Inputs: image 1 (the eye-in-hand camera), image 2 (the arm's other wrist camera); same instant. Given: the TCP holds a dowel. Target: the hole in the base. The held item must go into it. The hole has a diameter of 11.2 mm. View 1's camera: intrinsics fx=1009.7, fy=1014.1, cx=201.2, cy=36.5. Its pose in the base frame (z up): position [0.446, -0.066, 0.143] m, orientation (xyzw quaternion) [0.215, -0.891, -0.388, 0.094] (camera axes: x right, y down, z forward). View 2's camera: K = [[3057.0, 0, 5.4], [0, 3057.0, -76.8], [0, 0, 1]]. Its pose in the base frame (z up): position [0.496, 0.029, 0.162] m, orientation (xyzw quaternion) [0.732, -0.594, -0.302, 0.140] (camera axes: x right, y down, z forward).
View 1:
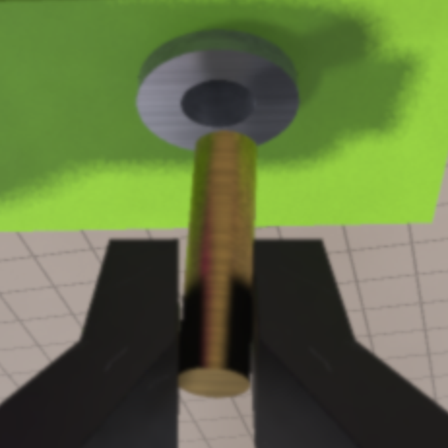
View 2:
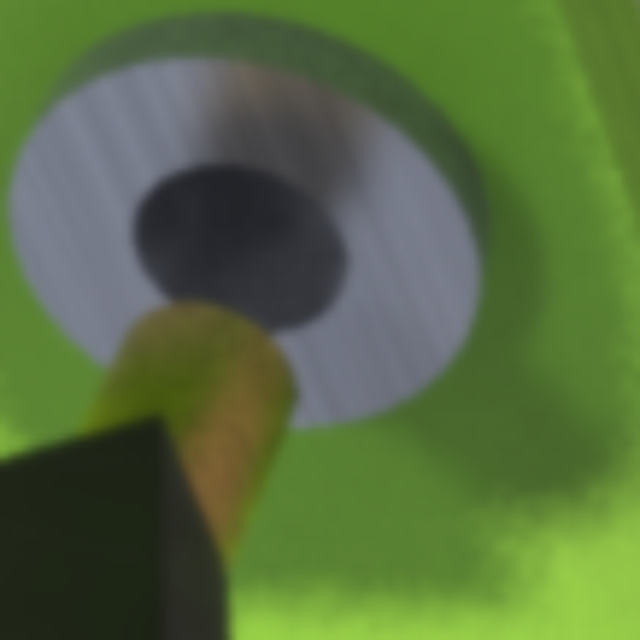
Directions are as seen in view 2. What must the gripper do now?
Swing the dowel's rear end 4° right, pivoting on its tip. Shift the dowel 0.9 mm towards the camera. Then slide it straight in.
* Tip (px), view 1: (226, 149)
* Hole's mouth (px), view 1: (218, 104)
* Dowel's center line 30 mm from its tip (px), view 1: (214, 350)
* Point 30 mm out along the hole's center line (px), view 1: (220, 286)
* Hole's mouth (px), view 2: (239, 250)
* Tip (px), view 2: (208, 376)
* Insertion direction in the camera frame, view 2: [0.28, -0.56, 0.78]
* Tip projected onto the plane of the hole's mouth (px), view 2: (244, 266)
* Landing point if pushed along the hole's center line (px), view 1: (225, 104)
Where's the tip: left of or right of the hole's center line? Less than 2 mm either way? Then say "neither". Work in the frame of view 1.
neither
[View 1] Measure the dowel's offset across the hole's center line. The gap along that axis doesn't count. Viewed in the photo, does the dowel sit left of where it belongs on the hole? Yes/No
No
